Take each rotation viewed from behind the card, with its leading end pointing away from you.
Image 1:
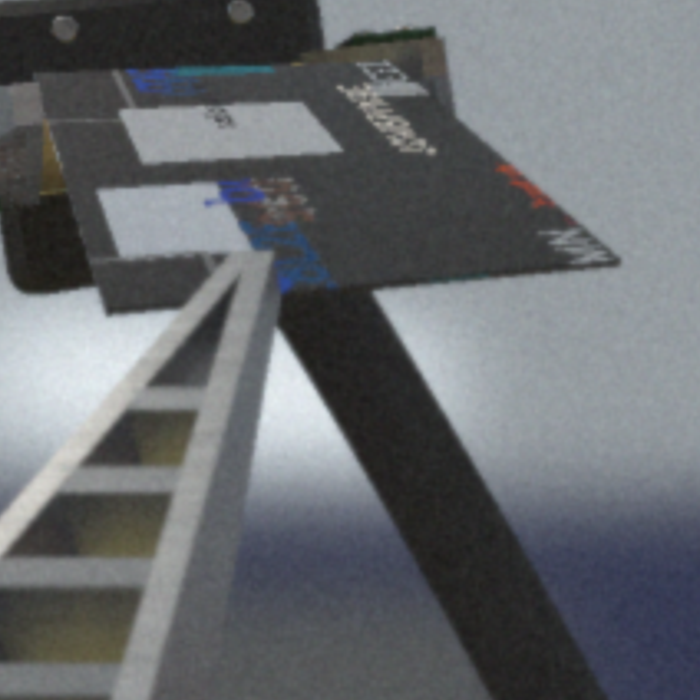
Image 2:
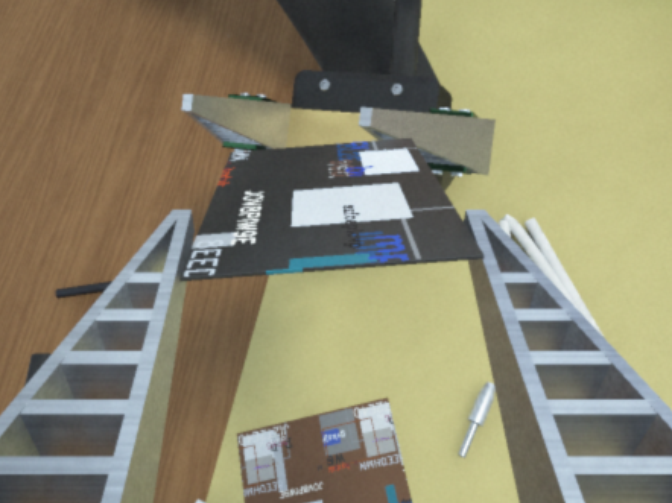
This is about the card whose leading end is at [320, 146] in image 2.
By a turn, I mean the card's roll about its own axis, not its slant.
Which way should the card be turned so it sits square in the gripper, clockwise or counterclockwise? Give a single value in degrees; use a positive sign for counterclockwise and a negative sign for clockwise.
-5
